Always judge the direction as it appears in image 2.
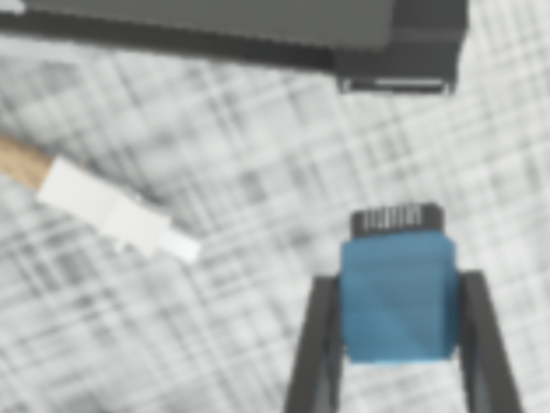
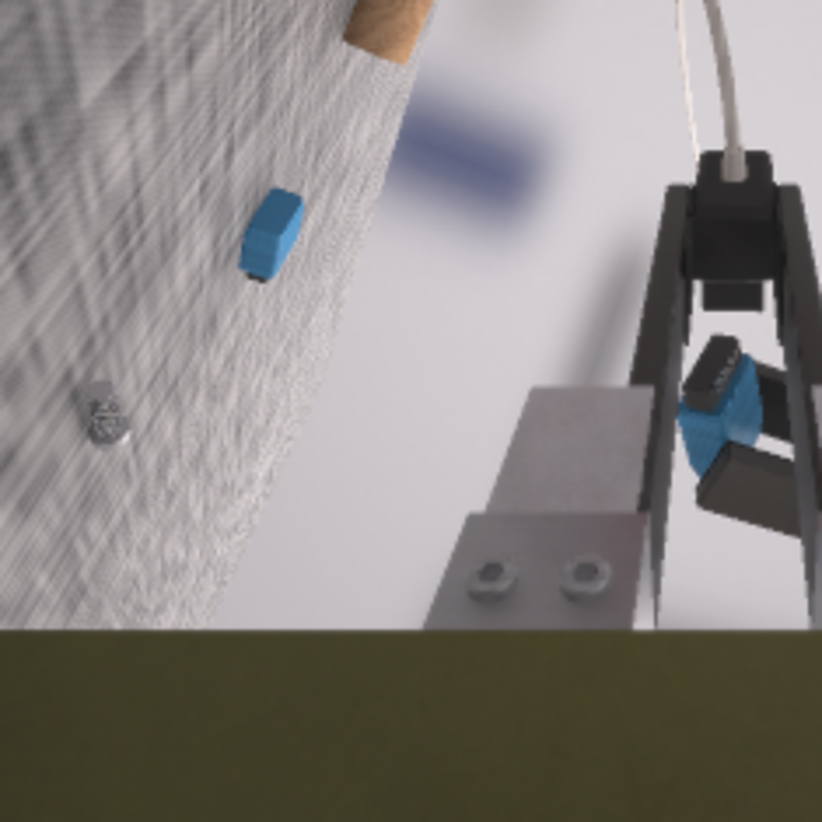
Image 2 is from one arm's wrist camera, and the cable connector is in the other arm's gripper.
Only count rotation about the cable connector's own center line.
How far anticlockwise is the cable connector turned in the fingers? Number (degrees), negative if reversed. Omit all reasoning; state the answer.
-20.5
